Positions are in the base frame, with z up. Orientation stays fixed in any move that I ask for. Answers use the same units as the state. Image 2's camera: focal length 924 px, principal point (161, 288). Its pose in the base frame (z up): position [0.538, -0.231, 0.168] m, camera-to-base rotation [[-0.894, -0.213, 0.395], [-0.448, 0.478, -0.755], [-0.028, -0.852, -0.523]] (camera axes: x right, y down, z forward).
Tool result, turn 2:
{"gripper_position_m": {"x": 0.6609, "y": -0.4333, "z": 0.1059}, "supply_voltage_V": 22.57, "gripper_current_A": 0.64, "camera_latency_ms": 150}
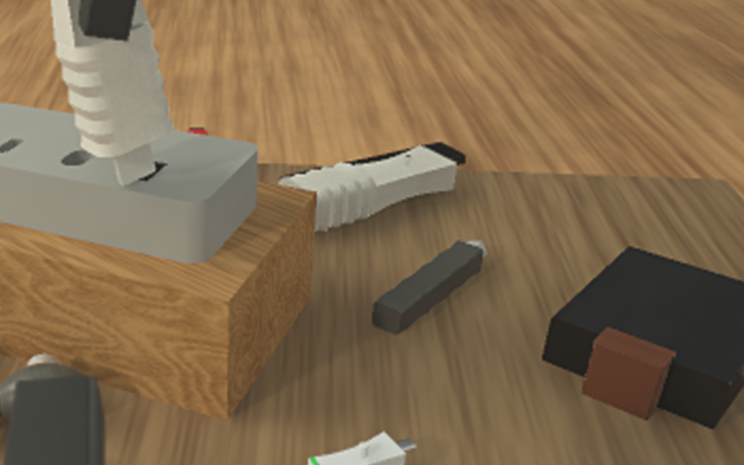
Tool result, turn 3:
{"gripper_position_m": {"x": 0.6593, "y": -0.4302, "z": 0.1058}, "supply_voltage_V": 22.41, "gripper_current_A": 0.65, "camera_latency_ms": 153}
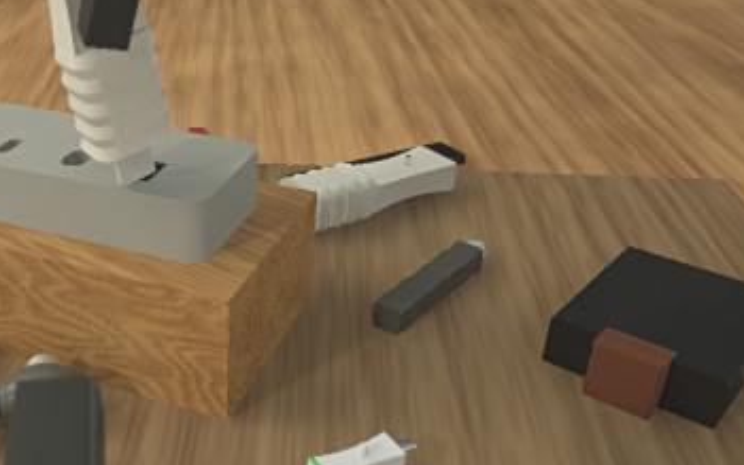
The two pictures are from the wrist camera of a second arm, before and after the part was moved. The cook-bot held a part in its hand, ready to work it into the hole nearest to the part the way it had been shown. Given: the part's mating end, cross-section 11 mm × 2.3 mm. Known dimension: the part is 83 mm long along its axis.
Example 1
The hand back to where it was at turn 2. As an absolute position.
{"x": 0.6609, "y": -0.4333, "z": 0.1059}
